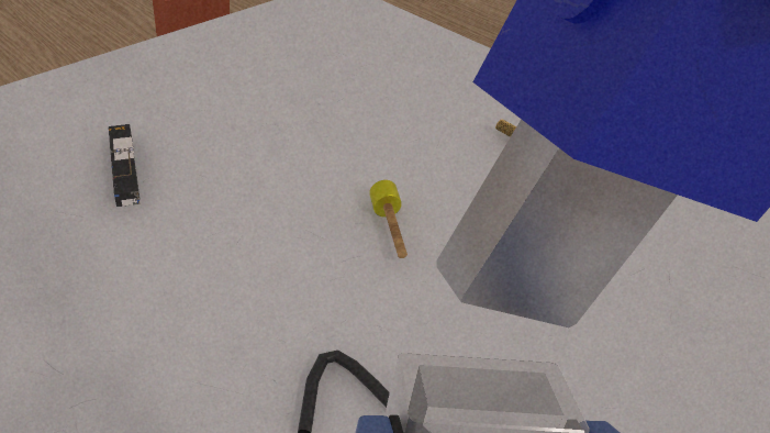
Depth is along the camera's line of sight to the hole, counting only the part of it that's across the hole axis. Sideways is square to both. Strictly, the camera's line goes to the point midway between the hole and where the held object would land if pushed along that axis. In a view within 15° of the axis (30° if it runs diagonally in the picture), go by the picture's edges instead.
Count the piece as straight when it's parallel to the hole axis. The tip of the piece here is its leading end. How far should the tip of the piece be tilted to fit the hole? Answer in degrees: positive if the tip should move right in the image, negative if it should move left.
+15°

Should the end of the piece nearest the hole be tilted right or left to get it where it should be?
right

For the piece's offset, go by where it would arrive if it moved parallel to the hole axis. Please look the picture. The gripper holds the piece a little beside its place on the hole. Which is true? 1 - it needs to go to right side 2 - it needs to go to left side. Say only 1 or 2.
1

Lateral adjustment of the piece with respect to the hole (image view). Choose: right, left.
Right

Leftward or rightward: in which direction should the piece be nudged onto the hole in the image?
Rightward

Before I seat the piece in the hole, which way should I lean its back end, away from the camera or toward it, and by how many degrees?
Toward the camera, by 11 degrees.

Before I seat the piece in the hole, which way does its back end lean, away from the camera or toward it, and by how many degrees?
Away from the camera, by 11 degrees.

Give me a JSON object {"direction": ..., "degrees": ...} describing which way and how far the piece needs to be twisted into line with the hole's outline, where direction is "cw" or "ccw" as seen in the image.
{"direction": "cw", "degrees": 12}

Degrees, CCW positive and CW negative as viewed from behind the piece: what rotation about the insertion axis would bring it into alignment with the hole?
-12°

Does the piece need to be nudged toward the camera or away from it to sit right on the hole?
Toward it

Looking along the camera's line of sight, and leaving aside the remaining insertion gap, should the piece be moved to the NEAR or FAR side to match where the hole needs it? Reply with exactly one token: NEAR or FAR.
NEAR
